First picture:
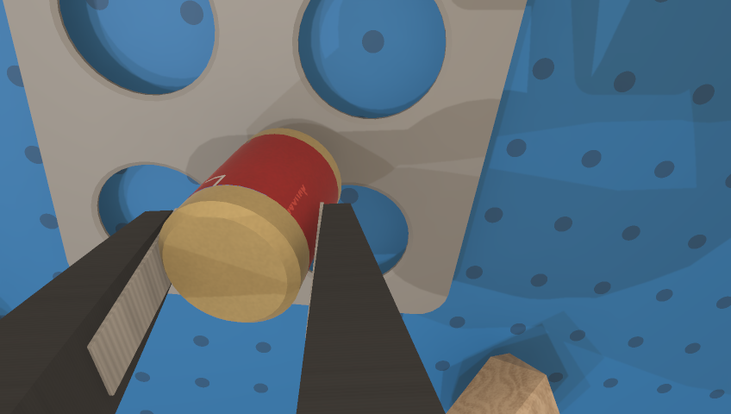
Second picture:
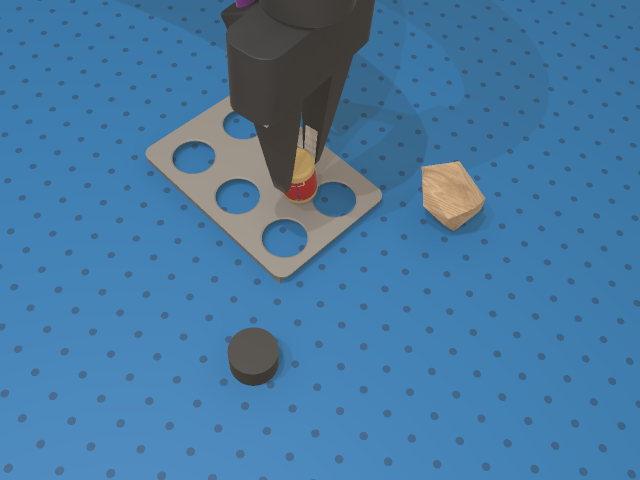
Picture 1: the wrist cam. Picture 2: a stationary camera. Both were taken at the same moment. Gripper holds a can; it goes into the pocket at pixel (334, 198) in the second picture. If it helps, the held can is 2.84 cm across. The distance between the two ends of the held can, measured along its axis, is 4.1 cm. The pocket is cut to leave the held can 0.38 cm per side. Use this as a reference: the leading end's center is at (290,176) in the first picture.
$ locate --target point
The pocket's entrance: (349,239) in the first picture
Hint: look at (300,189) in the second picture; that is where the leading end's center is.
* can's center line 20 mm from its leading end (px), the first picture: (263,215)
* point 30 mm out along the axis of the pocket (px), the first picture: (346,308)
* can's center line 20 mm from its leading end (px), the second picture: (297,176)
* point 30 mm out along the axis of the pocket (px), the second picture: (337,175)
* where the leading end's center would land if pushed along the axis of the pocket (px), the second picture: (299,193)
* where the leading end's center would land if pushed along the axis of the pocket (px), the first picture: (293,166)

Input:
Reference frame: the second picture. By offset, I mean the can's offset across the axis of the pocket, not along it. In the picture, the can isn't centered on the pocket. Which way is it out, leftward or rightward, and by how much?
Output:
Leftward, 28.3 mm

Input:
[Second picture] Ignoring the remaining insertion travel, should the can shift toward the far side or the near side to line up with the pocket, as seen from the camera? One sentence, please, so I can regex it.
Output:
It should shift toward the near side.

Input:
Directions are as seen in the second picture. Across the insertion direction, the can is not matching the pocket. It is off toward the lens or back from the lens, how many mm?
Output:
Back from the lens, 1.5 mm.

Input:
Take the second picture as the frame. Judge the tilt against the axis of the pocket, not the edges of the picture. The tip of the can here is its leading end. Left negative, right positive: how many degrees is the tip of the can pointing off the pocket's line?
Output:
6°

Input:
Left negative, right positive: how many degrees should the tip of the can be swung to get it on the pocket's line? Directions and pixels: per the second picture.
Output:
-6°

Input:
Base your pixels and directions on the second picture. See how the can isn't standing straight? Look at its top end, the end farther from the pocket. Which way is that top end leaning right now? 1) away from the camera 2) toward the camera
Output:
2

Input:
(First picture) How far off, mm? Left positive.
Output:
18.7 mm

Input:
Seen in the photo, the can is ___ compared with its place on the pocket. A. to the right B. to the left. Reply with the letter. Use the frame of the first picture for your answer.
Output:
B
